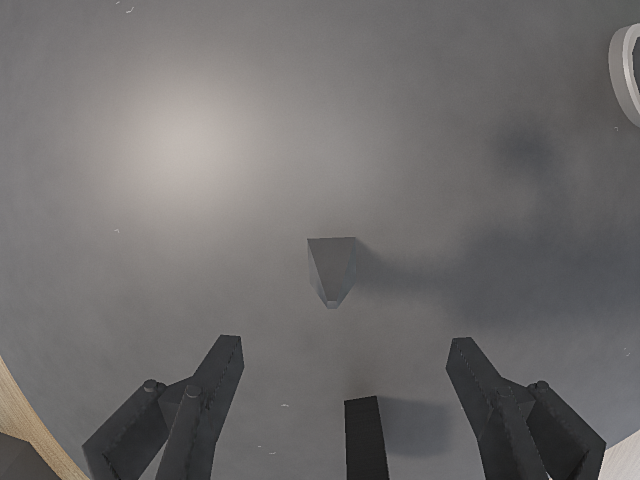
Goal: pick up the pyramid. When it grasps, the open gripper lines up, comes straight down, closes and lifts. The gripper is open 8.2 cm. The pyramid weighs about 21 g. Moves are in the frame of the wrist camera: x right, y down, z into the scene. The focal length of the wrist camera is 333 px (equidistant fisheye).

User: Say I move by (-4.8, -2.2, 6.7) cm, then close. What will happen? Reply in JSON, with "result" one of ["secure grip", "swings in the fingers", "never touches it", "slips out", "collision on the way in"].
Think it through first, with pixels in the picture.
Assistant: Open fingertips: (190, 276) and (326, 281)
Their height above the table: 3.1 cm
Way in: a finger hits the pyramid at (327, 300).
Answer: {"result": "collision on the way in"}
